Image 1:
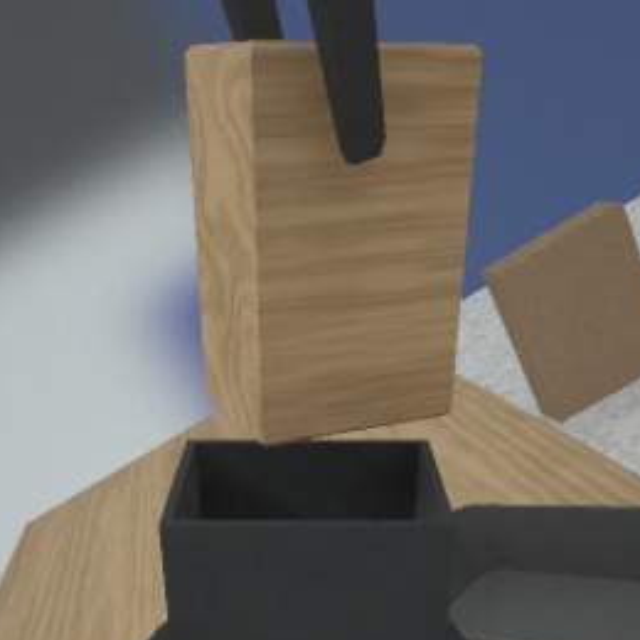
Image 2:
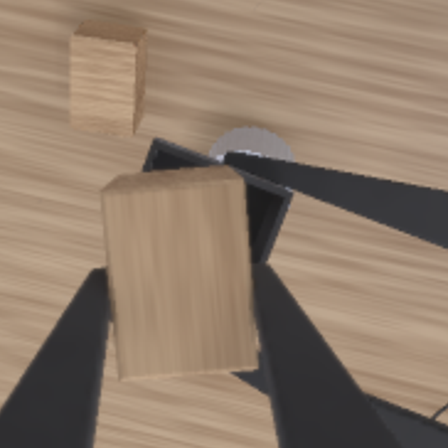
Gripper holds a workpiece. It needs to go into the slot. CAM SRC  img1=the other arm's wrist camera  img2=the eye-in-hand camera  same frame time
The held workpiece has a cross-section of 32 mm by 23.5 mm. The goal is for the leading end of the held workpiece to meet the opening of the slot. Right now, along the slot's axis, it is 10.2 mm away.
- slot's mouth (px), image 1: [307, 477]
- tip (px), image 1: [325, 409]
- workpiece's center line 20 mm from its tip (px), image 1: [327, 278]
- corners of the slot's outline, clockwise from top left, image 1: [195, 442], [420, 442], [443, 520], [171, 520]
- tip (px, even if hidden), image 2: [179, 242]
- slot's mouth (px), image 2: [190, 253]
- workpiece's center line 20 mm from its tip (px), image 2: [179, 255]
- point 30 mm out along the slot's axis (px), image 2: [193, 276]
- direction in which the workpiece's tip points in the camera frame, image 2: [-0.03, -0.14, 0.99]
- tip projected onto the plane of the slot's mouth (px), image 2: [179, 236]
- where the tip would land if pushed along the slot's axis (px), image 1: [324, 468]
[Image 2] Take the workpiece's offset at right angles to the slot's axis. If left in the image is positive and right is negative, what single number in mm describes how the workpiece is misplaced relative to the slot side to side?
+2.7 mm
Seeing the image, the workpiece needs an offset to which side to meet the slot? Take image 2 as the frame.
The right
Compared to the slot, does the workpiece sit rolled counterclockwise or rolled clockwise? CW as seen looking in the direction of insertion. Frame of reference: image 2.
counterclockwise
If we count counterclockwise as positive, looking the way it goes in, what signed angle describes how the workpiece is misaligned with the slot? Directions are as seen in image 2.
26°
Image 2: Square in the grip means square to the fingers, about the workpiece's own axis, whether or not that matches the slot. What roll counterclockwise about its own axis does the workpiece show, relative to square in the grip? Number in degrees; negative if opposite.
3
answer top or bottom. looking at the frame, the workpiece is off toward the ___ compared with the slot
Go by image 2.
top
